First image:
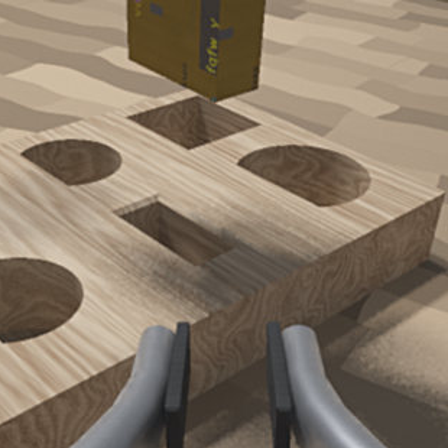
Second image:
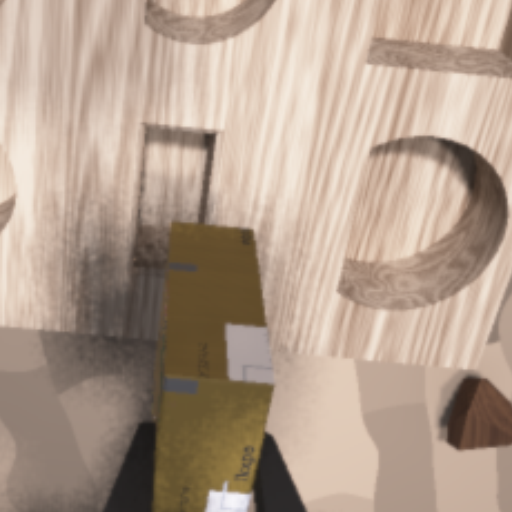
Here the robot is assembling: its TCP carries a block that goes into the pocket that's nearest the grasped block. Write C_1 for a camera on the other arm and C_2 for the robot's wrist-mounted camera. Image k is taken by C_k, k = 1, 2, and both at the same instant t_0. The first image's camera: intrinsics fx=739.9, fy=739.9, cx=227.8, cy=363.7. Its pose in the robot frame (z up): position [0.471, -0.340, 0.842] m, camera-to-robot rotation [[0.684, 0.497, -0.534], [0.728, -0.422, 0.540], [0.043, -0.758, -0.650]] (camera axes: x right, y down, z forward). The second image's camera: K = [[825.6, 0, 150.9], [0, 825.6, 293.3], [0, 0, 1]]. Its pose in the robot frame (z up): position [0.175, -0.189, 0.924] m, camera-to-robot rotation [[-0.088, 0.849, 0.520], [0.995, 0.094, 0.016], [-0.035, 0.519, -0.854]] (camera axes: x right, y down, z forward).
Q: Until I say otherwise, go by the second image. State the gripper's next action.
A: Move the block 7.4 mm left. Then push it straight in.
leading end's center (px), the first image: x=191, y=75
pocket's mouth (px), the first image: x=175, y=227
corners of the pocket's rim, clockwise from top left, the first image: x=117, y=211, x=158, y=196, x=237, y=243, x=195, y=262
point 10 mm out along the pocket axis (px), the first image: x=175, y=203
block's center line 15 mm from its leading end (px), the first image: x=192, y=28
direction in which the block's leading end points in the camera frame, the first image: [-0.06, 0.74, 0.66]
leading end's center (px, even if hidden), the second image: x=200, y=305
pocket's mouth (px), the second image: x=173, y=206
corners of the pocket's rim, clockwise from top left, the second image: x=145, y=129, x=216, y=136, x=197, y=275, x=133, y=269
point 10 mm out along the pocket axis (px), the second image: x=172, y=221
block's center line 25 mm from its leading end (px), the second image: x=201, y=368
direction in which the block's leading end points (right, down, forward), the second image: [0.04, -0.54, 0.84]
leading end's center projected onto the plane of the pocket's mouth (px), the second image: x=197, y=207
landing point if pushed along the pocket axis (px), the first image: x=190, y=220
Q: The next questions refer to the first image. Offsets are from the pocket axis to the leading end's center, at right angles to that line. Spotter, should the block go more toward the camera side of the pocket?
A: Yes
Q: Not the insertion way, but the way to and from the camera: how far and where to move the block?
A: 5.1 mm closer to the camera
